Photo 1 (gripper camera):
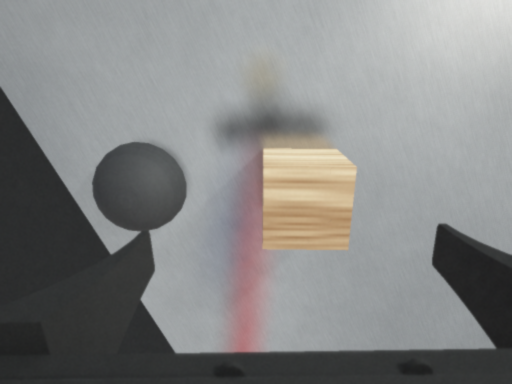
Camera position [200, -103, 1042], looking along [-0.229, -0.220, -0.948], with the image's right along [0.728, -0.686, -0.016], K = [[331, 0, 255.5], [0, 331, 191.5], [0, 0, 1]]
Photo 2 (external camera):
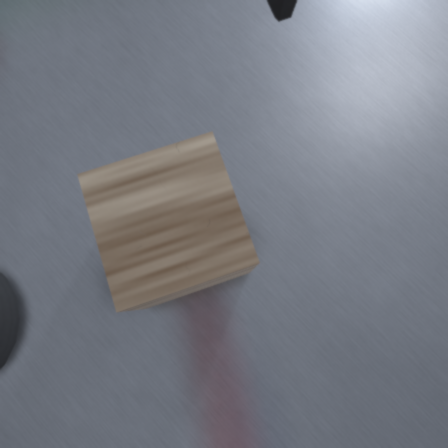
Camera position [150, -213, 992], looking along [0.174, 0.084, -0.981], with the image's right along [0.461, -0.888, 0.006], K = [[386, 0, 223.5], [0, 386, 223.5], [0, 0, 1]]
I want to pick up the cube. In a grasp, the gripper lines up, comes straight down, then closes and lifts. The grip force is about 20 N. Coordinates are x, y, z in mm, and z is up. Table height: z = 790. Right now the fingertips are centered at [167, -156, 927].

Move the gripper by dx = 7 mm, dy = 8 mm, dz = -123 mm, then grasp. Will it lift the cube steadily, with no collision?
Yes

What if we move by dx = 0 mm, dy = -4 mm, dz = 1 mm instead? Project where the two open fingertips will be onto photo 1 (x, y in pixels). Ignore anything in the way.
[159, 259] and [442, 253]

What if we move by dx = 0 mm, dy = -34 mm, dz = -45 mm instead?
[225, 251] and [428, 246]

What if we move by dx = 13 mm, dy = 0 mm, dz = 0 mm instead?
[174, 229] and [463, 222]

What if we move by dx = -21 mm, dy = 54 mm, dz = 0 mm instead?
[6, 189] and [301, 181]

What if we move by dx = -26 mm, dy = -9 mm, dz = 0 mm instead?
[127, 302] and [391, 297]

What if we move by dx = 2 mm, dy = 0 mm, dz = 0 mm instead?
[156, 246] and [439, 240]
